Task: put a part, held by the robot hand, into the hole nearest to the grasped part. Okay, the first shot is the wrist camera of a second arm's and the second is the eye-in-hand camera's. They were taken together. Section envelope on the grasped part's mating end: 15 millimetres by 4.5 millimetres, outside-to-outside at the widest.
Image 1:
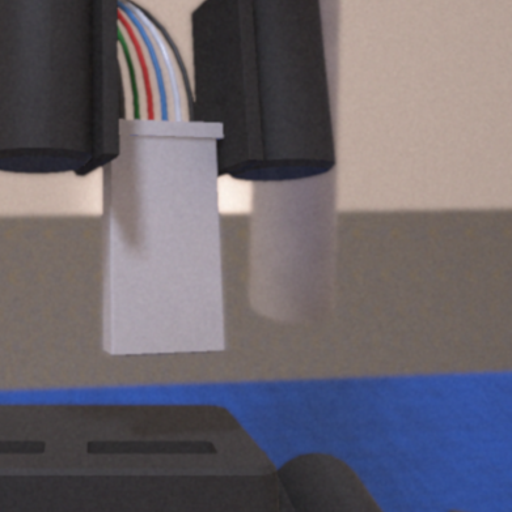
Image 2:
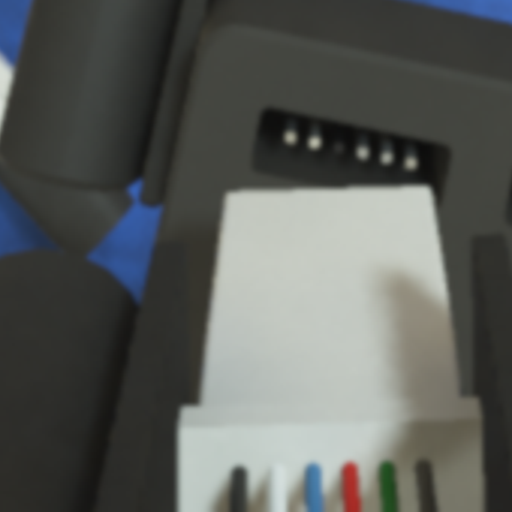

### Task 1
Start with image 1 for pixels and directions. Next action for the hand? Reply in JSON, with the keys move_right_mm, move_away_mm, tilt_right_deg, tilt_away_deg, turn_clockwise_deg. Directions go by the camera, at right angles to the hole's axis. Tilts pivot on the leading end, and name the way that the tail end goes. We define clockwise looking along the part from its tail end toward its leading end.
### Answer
{"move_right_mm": -1.9, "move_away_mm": -0.3, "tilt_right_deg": 0, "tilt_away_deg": 0, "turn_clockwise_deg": 13}
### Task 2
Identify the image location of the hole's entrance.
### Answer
x=150, y=447
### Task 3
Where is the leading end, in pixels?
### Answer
x=163, y=352
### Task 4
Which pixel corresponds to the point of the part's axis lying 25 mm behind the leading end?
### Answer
x=159, y=155
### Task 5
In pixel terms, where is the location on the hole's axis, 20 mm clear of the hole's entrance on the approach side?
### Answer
x=147, y=279
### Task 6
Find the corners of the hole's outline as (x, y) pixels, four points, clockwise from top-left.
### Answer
x=86, y=441, x=211, y=441, x=219, y=454, x=87, y=454
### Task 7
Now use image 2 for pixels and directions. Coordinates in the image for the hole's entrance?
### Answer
x=351, y=158
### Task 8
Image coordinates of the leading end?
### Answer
x=328, y=219
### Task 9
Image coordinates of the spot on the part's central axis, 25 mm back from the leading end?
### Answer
x=330, y=423
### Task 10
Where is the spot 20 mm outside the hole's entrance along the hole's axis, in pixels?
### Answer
x=356, y=285
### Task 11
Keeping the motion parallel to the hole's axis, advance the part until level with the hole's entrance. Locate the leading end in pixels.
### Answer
x=327, y=154
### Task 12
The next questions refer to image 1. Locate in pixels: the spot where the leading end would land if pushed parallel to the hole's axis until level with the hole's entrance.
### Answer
x=166, y=447
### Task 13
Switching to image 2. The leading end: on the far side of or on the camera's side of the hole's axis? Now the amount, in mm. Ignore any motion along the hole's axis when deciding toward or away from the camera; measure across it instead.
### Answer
Camera's side, 0.4 mm
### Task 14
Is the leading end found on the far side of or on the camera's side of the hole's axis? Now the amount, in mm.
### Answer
Camera's side, 0.4 mm
